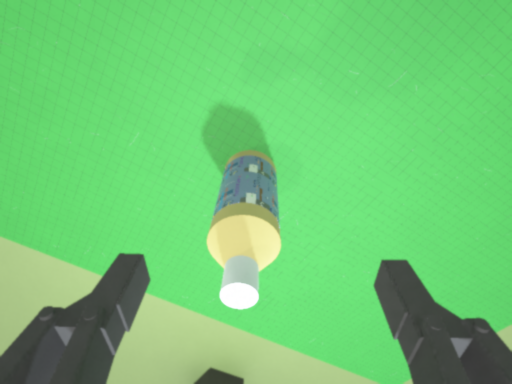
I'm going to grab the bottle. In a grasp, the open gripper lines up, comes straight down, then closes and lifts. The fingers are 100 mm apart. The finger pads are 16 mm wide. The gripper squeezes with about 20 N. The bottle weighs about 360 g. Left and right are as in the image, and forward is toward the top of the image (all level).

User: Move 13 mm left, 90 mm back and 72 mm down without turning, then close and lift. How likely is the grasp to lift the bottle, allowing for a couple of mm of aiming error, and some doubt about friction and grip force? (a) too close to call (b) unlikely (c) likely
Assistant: c

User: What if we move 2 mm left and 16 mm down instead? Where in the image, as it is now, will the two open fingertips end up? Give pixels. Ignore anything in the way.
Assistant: [154, 241] and [361, 246]

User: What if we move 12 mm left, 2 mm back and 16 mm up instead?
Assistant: [105, 300] and [357, 307]

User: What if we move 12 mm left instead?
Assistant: [120, 266] and [349, 272]

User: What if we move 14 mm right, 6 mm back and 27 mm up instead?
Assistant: [164, 332] and [435, 340]
